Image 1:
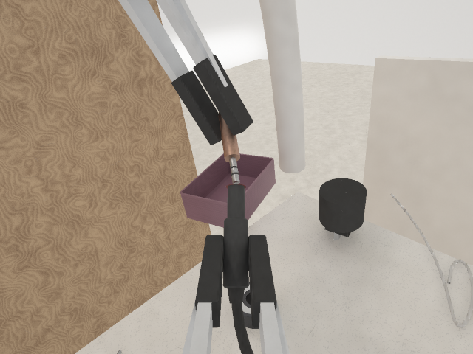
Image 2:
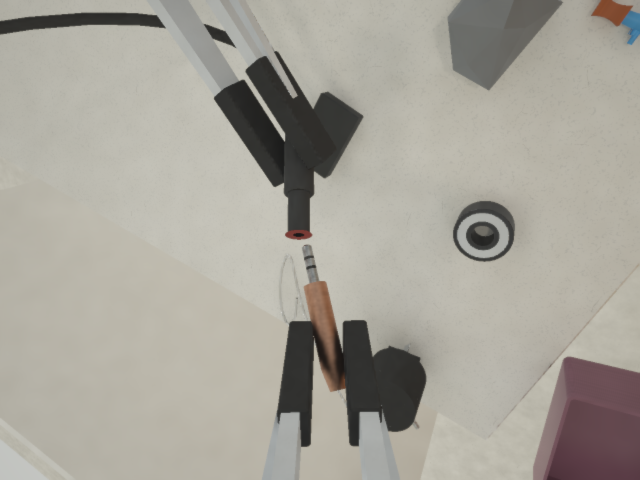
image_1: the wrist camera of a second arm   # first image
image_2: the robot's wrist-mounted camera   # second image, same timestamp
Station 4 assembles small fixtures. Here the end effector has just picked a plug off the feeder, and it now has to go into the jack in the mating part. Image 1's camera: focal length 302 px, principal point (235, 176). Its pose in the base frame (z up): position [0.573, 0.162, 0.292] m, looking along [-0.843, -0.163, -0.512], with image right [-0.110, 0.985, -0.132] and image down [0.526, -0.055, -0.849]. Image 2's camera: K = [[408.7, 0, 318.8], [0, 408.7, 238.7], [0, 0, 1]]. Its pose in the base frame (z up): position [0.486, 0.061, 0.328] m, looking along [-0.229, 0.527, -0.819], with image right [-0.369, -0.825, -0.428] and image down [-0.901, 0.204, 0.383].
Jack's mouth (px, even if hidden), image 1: (235, 187)
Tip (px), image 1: (236, 183)
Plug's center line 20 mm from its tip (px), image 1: (230, 148)
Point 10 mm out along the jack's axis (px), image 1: (235, 166)
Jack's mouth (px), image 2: (298, 234)
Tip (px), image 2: (306, 245)
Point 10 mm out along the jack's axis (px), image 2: (298, 263)
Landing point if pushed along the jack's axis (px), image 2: (306, 237)
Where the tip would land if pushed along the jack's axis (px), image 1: (236, 189)

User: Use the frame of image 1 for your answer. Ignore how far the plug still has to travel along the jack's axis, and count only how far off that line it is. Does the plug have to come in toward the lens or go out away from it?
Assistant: in

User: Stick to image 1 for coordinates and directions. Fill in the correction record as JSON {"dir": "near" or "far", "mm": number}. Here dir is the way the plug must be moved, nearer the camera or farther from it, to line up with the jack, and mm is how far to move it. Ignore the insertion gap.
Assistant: {"dir": "near", "mm": 3.8}

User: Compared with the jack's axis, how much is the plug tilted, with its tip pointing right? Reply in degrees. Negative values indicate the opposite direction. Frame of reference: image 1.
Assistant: +8

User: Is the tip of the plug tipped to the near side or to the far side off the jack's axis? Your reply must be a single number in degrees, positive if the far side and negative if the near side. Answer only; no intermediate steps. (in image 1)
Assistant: -9

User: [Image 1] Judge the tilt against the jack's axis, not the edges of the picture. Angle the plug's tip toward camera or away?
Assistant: away

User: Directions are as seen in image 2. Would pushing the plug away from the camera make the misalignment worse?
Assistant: Yes

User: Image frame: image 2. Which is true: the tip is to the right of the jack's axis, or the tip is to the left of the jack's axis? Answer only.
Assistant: Right

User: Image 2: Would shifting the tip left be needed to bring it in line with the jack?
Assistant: Yes
